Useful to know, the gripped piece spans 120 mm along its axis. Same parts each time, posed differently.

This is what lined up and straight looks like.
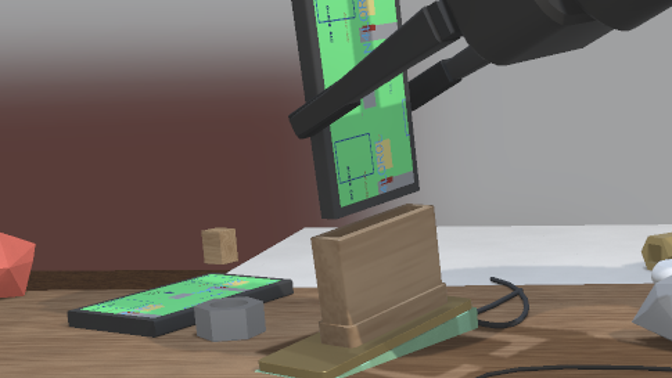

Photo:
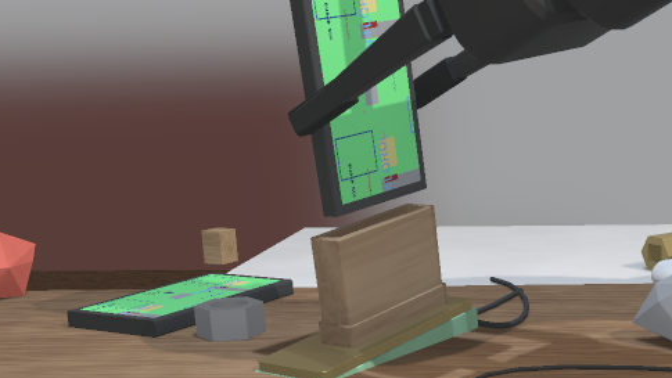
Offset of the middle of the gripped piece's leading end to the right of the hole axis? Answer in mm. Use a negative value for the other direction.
2.5

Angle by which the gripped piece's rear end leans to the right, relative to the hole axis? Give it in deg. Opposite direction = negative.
-1

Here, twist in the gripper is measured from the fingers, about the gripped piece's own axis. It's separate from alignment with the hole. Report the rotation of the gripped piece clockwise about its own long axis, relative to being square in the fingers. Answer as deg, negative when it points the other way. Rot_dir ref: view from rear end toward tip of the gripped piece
0

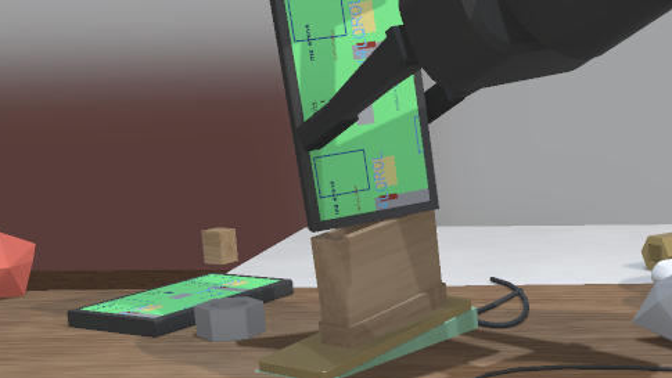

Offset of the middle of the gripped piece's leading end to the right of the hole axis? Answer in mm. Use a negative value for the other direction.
0.2

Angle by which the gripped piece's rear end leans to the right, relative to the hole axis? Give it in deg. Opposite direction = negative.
-2

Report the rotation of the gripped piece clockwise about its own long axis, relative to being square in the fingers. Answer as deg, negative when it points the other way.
20

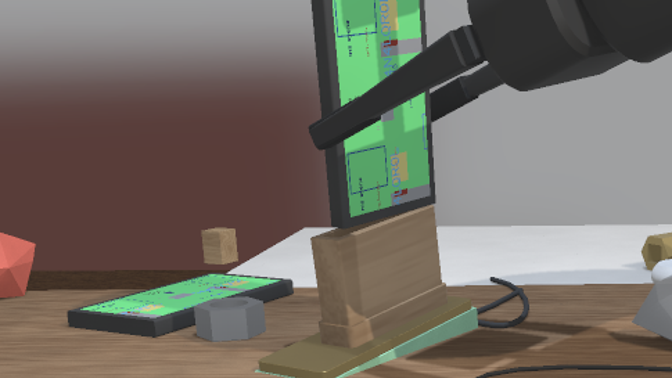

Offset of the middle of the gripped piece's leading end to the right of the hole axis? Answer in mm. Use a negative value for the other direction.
5.9

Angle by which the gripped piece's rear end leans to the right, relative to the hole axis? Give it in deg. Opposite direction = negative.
3

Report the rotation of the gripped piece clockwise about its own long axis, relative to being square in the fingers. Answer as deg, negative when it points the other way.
6

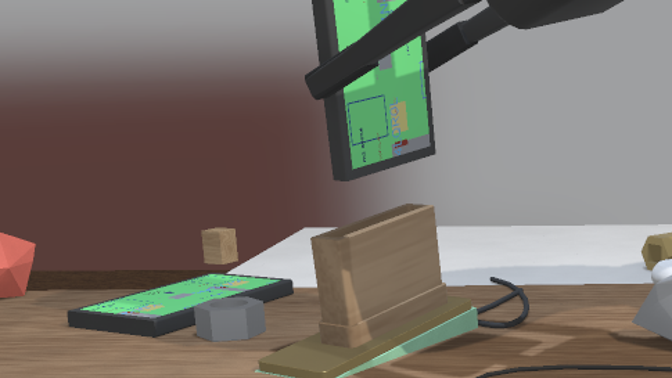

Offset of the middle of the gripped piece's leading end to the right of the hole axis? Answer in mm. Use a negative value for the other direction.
9.1

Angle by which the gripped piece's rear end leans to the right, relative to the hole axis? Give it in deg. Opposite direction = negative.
1

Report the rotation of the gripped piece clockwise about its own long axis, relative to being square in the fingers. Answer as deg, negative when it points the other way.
3
